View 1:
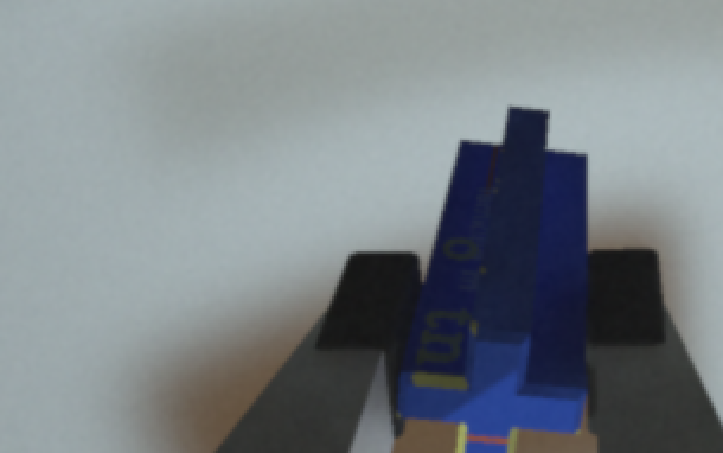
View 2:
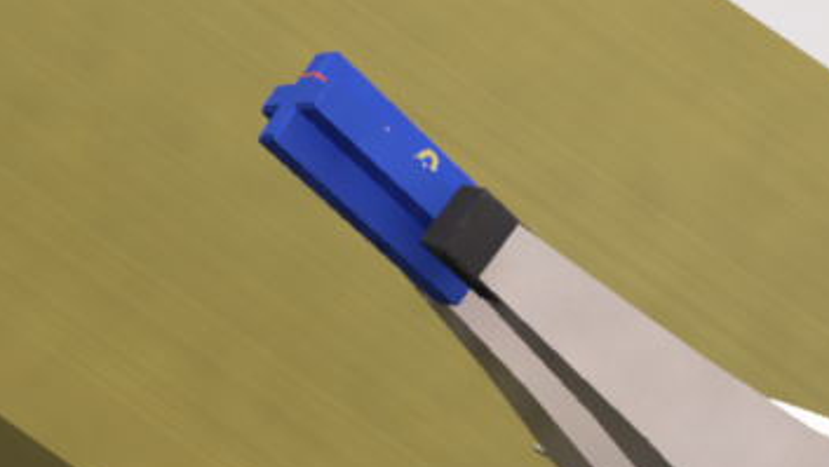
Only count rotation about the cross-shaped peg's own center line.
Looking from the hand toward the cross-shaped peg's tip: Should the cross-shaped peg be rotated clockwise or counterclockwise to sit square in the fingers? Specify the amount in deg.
8° counterclockwise
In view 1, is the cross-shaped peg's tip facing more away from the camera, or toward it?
Away
